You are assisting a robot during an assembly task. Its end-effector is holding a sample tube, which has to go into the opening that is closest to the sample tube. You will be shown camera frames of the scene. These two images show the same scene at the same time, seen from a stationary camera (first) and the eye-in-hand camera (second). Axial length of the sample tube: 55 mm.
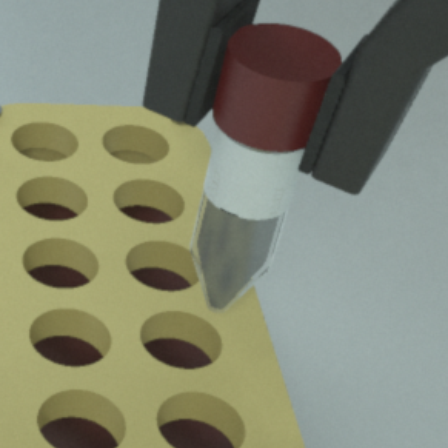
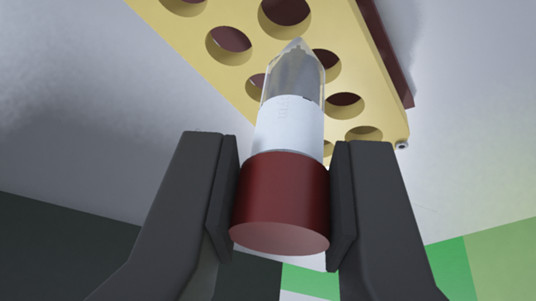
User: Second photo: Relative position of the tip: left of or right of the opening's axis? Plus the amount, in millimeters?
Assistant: right, 5.1 mm
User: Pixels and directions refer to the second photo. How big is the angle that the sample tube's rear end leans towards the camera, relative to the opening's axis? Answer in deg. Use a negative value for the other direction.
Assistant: 0
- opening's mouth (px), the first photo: (181, 339)
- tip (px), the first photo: (216, 306)
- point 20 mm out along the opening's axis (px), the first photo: (199, 262)
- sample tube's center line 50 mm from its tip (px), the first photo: (277, 78)
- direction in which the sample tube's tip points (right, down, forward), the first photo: [-0.05, 0.76, 0.64]
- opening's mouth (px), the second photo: (284, 17)
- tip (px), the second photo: (298, 42)
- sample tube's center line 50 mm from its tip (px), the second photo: (280, 213)
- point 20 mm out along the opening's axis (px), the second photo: (277, 62)
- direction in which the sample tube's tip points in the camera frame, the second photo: [0.12, -0.82, 0.55]
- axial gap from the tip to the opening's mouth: 11.5 mm
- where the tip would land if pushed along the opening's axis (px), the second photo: (301, 18)
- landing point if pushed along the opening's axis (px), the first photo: (205, 349)
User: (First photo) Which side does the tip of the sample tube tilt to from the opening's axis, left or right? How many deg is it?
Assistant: 0 deg
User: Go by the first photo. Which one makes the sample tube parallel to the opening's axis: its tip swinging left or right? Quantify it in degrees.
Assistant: 0 deg
